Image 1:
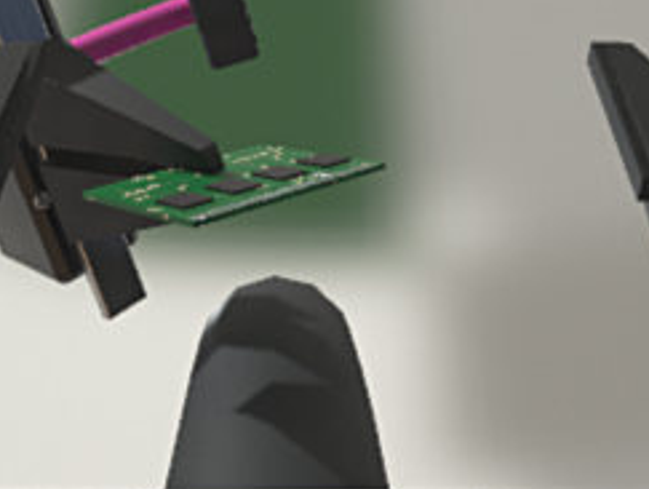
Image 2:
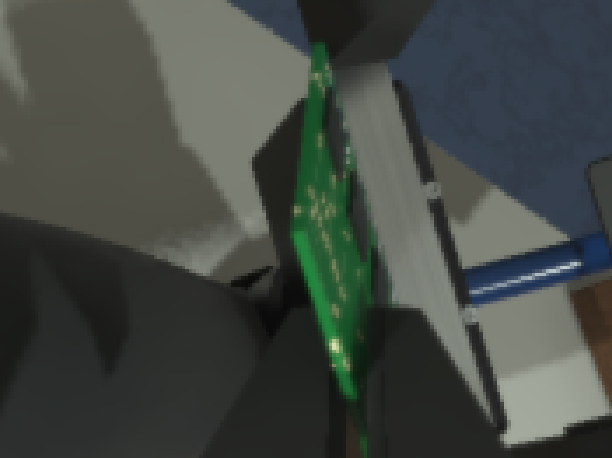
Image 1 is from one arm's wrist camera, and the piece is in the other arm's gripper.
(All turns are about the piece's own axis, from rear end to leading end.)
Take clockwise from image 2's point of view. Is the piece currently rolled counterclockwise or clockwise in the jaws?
Counterclockwise
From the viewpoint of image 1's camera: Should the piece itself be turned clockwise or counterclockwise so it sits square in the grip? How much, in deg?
14° counterclockwise
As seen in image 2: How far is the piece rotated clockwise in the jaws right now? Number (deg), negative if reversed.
-14
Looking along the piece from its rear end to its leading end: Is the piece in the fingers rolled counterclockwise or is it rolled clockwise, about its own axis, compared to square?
Counterclockwise
